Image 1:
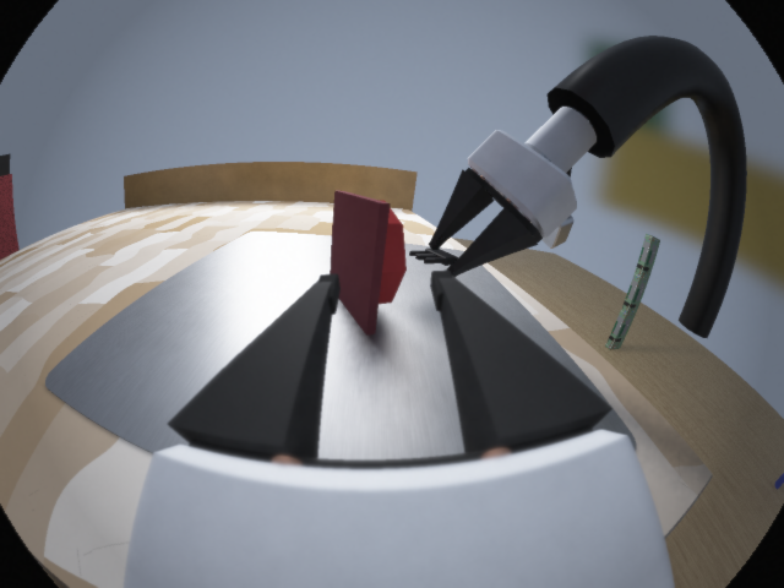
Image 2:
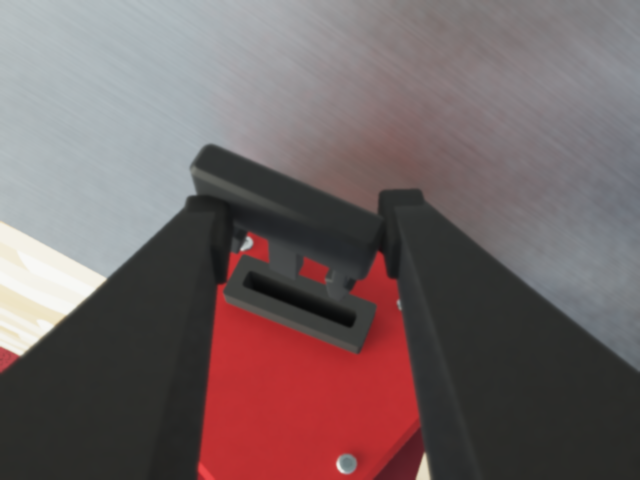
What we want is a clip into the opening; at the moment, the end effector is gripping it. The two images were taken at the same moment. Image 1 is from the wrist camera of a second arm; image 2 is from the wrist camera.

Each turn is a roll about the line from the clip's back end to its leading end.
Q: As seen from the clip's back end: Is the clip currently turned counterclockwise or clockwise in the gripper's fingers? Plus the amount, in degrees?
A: 27.2° clockwise
